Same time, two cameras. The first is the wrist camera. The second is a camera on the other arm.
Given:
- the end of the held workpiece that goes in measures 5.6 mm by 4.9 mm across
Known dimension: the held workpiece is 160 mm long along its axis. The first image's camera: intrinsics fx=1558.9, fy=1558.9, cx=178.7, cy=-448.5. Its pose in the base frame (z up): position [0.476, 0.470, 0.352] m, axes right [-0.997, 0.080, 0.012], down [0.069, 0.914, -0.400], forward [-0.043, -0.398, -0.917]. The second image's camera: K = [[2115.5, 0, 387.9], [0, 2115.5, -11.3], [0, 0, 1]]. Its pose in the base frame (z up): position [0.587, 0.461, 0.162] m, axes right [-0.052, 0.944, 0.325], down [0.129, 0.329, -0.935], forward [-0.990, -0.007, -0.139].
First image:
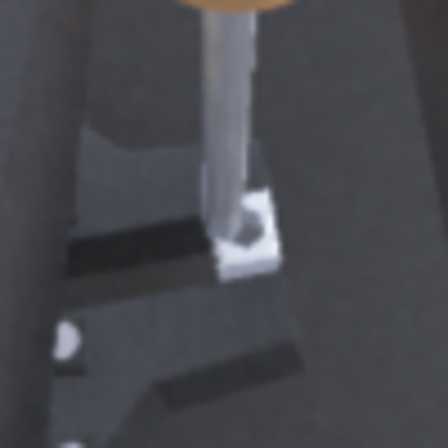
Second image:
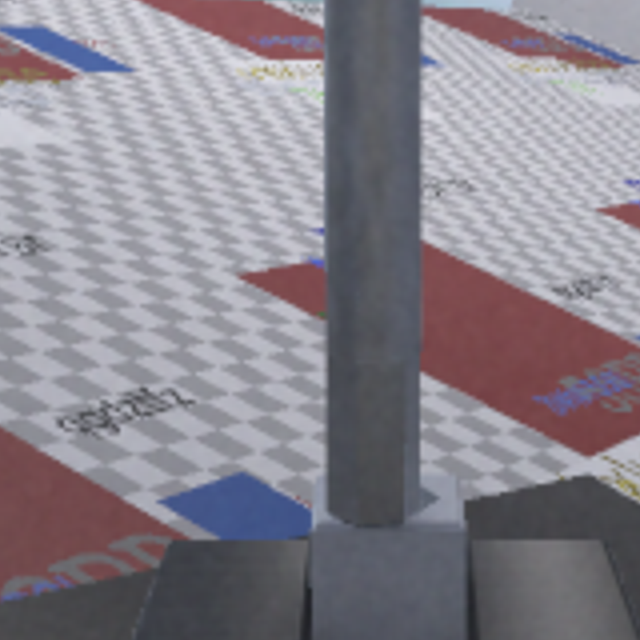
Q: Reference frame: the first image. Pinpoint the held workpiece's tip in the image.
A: (222, 223)

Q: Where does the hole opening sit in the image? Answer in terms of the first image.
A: (244, 227)

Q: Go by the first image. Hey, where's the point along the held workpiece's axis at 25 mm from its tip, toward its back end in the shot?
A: (224, 153)

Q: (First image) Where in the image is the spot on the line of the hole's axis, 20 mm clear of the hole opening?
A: (243, 172)

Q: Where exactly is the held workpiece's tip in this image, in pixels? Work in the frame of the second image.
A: (373, 514)

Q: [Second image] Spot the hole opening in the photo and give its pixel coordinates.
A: (388, 498)

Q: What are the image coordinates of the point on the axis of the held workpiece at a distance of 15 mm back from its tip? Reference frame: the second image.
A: (373, 266)

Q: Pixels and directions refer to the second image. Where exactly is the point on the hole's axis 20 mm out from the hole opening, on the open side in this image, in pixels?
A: (388, 175)

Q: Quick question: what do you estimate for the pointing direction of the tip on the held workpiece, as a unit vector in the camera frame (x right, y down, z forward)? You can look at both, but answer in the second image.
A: [0.00, 0.99, 0.12]

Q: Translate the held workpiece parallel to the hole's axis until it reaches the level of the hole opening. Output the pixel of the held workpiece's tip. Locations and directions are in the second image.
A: (373, 517)

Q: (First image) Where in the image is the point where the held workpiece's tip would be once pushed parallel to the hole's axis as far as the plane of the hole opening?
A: (222, 223)

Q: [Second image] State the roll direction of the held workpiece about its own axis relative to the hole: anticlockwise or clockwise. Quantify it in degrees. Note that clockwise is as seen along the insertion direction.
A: 11 deg anticlockwise

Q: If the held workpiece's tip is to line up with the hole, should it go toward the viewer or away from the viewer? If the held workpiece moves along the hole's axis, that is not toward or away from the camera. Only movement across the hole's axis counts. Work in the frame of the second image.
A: away

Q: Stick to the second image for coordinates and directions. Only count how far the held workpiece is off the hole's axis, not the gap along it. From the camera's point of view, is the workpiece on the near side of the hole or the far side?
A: The near side.

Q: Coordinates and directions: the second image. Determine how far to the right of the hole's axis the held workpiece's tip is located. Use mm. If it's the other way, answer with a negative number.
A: -0.9
